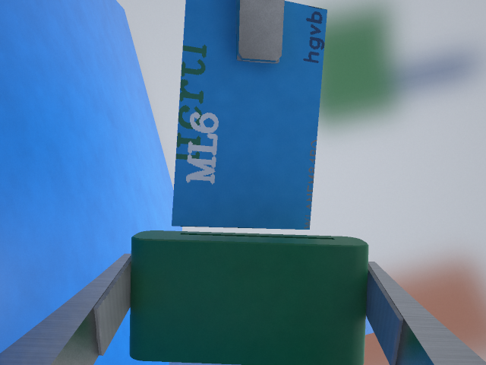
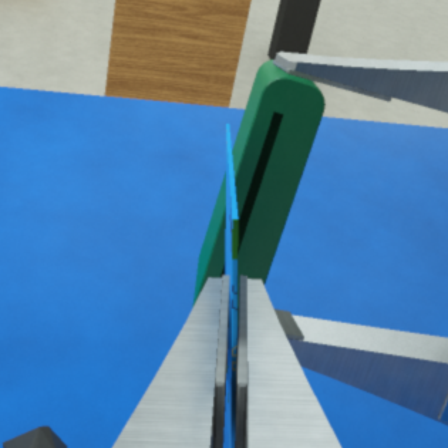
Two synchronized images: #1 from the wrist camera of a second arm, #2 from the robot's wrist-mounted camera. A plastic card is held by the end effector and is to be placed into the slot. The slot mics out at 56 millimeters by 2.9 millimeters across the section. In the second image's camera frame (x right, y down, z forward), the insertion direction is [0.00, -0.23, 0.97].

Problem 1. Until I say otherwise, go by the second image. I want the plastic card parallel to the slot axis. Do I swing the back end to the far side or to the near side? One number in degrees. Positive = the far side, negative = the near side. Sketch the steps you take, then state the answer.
If it were straight, the plastic card would be seen about 20° from end-on
It's seen about 18° from end-on
Its back end leans 20 - 18 = 2° to the near side, so its tip points to the far side
Final answer: 2
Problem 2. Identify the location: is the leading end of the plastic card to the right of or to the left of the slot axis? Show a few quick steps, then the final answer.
Tip at (227, 216), slot at (249, 203)
Gap along the axis ≈ 2.1 mm
Pushed straight in, it lands at (227, 213)
Its miss has a component of 22.1 px left
Scale that way ≈ 3.45 px/mm
Offset = 22.1 / 3.45 = 6.4 mm
Final answer: left
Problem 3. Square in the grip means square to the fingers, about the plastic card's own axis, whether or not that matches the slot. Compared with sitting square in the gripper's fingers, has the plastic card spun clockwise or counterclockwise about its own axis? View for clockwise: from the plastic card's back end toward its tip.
counterclockwise
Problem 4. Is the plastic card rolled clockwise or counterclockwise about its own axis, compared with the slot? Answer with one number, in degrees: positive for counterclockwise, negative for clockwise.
17
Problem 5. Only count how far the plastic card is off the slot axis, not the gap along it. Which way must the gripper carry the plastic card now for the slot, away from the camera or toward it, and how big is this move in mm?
Toward the camera, 2.9 mm.
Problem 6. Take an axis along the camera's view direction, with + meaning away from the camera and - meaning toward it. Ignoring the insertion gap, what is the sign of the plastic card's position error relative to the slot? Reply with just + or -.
+
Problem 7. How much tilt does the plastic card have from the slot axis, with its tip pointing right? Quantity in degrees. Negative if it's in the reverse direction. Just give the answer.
-1
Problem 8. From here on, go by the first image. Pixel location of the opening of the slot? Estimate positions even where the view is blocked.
(256, 236)
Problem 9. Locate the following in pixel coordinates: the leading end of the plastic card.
(244, 227)
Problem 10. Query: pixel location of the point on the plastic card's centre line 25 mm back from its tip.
(248, 161)
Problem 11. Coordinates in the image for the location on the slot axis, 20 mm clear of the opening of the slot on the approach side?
(258, 181)
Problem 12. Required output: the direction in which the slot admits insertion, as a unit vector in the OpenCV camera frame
[-0.03, 1.00, 0.03]
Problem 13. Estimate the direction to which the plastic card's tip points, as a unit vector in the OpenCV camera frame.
[-0.07, 1.00, 0.04]
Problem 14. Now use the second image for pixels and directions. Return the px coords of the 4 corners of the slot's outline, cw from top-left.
(273, 111), (283, 114), (226, 290), (216, 287)
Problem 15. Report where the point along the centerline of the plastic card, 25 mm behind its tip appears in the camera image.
(228, 246)
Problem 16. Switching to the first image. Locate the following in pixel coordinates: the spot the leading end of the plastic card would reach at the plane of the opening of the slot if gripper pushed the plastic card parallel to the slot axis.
(243, 233)
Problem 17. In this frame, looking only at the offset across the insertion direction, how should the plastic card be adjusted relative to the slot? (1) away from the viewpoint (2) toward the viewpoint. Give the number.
2
